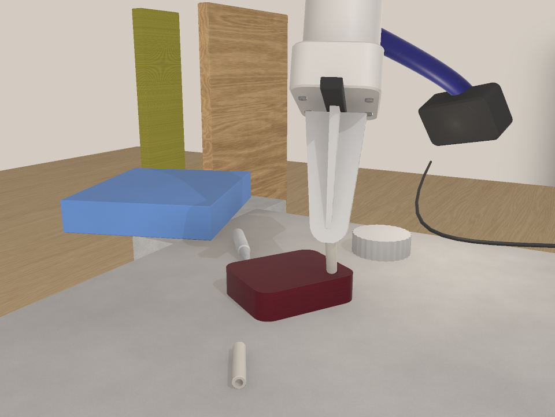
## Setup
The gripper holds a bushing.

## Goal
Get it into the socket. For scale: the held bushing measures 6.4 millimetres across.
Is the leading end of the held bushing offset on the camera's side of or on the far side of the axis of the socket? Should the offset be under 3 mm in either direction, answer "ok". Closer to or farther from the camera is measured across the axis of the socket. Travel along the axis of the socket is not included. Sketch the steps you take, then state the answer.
Tip at (331, 270), socket at (332, 271)
Gap along the axis ≈ 1.4 mm
Pushed straight in, it lands at (331, 272)
Its miss has a component of 1.1 px towards the camera
Scale that way ≈ 0.61 px/mm
Offset = 1.1 / 0.61 = 1.8 mm
Answer: ok
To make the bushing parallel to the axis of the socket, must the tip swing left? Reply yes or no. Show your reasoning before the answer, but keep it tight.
Tip at (331, 270)
20 mm back along its center line: (330, 244)
If it were straight, that would be at (332, 238)
The difference has a component of 1.6 px left
At about 1.72 px/mm, that's 1.6 / 1.72 = 0.9 mm
Its rear end leans asin(0.9 / 20) = 3° that way, so its tip points right
Answer: yes
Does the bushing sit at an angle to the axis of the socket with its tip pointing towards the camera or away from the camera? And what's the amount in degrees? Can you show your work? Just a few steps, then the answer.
If it were straight, the bushing would be seen about 69° from end-on
It's seen about 46° from end-on
Its rear end leans 69 - 46 = 23° towards the camera, so its tip points away from the camera
Answer: 23 degrees away
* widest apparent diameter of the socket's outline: 12 px
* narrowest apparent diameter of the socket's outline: 4 px
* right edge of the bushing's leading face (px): (337, 270)
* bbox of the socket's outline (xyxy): [325, 268, 338, 273]
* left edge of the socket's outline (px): (325, 270)
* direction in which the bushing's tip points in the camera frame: [0.09, 0.80, 0.59]
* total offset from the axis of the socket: 1.7 mm
